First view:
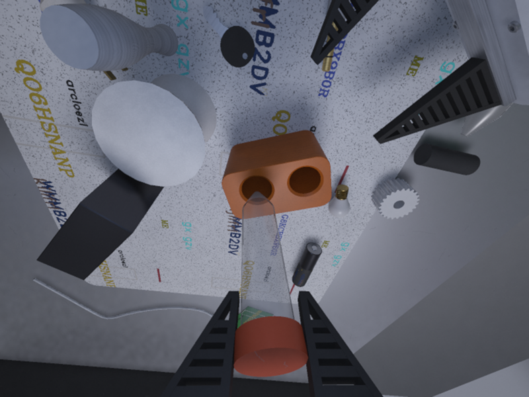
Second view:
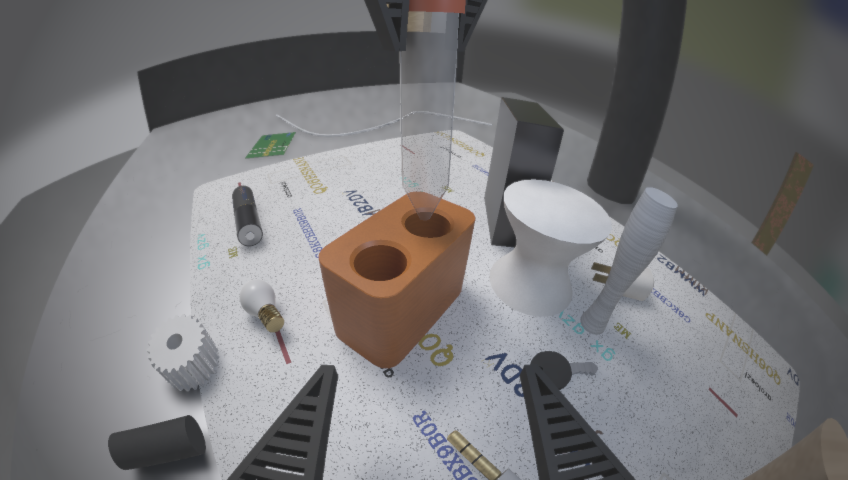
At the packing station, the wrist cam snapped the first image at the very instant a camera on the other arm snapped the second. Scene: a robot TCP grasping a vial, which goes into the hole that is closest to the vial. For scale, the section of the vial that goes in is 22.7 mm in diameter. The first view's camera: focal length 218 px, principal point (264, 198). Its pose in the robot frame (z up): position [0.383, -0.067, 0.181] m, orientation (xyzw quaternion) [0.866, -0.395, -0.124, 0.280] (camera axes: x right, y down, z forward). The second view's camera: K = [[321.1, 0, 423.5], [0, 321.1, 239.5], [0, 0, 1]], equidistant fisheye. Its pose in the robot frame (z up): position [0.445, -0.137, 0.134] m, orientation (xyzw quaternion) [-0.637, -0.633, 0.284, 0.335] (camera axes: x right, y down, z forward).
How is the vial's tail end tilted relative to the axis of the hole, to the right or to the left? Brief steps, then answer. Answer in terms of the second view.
Tip at (424, 217)
50 mm back along its center line: (426, 126)
If it were straight, that would be at (431, 124)
The difference has a component of 4.9 px to the left
At about 2.28 px/mm, that's 4.9 / 2.28 = 2.1 mm
Its tail end leans asin(2.1 / 50) = 2° that way, so its tip points to the right
Answer: Left
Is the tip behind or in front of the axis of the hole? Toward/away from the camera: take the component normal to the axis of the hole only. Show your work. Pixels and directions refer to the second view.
The second view: tip at (424, 217), hole at (427, 221)
The first view: tip at (257, 194), hole at (256, 190)
Let g be the gap along the axis, d the offset away from the second view's camera, and s the offset to the right in the second view
s ≈ -1.8 mm
In the second view it looks 2.1 mm out along the axis: 0.82 g + 0.57 d = 2.1
In the first view it looks 0.2 mm across the axis (right is positive): -0.68 d - 0.73 s = 0.2
Solving: g = 1.4 mm, d = 1.6 mm
Answer: Behind
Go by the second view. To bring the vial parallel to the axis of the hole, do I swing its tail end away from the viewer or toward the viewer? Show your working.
If it were straight, the vial would be seen about 56° from end-on
It's seen about 53° from end-on
Its tail end leans 56 - 53 = 3° toward the viewer, so its tip points away from the viewer
Answer: Away
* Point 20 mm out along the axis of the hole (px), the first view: (256, 206)
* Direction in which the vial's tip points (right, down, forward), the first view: [-0.08, -0.58, 0.81]
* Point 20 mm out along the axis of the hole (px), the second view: (430, 187)
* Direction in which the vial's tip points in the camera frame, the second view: [-0.02, 0.76, 0.65]
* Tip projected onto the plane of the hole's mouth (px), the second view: (424, 219)
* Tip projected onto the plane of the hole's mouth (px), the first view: (257, 193)
